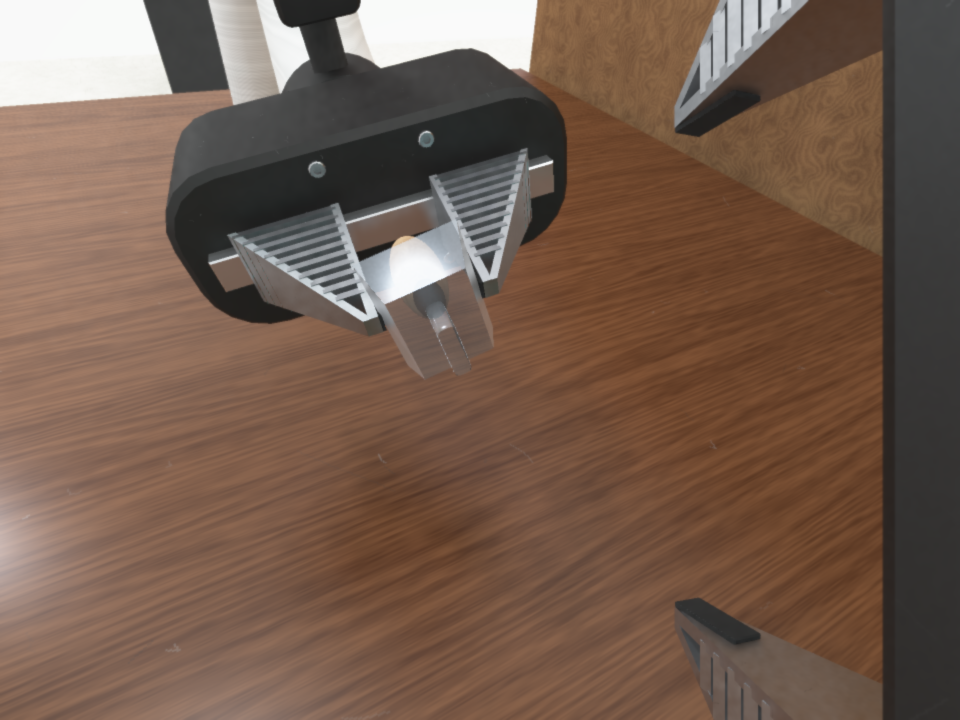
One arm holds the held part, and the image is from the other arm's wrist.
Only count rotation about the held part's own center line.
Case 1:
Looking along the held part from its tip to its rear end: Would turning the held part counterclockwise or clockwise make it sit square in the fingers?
Clockwise
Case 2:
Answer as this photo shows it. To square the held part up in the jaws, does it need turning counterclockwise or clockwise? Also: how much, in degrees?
Clockwise, 8°
